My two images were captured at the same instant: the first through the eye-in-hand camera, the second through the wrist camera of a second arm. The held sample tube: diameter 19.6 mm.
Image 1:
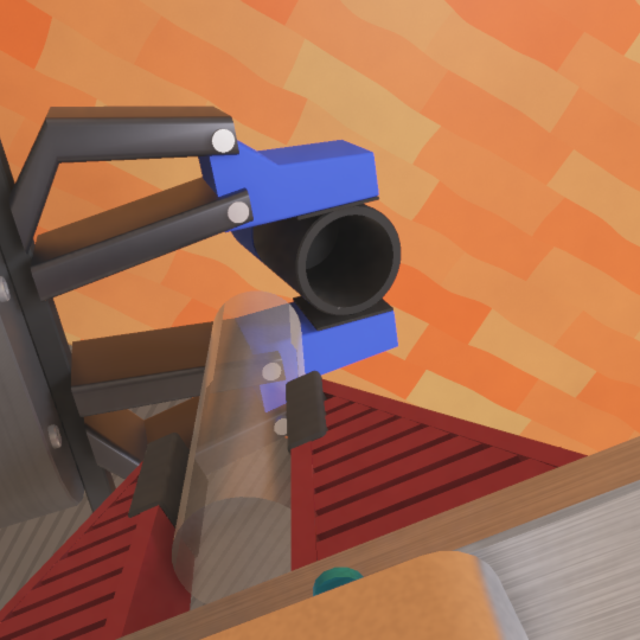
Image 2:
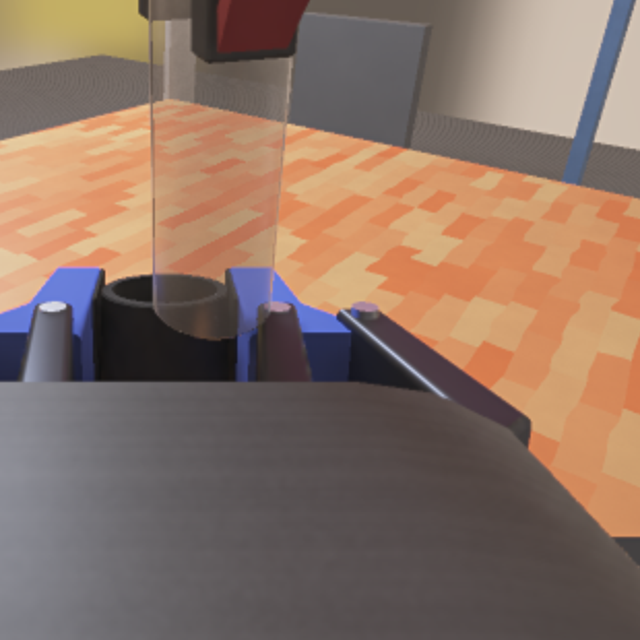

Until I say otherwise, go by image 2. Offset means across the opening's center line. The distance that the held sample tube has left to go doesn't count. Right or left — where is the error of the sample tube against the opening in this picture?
Right
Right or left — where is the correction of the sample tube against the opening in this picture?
Left
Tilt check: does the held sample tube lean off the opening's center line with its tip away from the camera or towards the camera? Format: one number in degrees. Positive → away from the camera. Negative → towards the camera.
19
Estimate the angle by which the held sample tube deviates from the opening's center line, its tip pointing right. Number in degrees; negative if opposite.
-1
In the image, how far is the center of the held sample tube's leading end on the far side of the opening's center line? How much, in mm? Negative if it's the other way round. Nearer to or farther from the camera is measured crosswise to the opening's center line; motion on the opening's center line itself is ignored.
-25
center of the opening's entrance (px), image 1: (350, 261)
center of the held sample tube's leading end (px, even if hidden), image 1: (256, 330)
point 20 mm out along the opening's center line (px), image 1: (390, 286)
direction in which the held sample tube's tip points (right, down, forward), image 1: [0.00, -0.40, 0.92]
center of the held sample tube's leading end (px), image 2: (211, 306)
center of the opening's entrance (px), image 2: (164, 288)
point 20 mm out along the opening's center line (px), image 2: (164, 192)
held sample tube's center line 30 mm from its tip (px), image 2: (217, 137)
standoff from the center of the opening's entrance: 4 mm
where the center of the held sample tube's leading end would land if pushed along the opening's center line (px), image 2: (211, 327)
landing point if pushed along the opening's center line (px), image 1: (252, 324)
